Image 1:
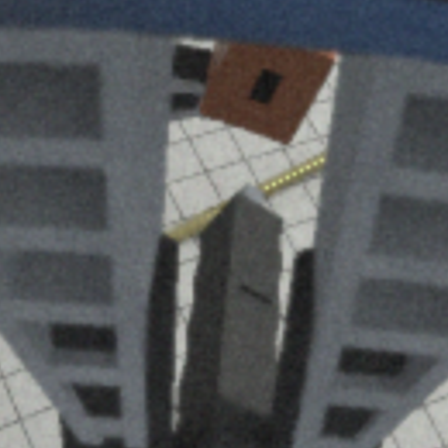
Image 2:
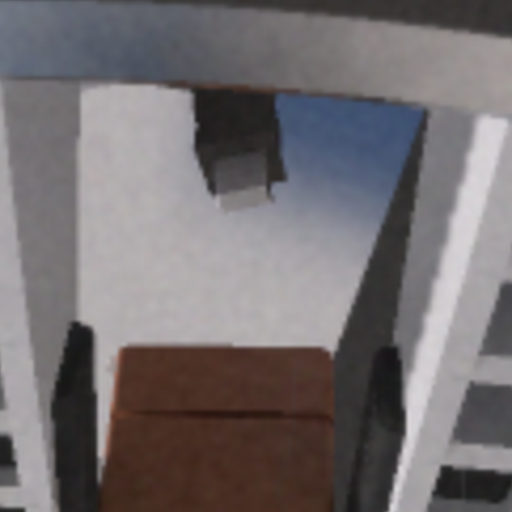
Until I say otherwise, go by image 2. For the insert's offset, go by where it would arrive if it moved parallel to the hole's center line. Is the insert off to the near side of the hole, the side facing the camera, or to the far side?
near

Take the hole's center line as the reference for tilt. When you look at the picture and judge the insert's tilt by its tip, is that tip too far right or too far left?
The tip is too far right.
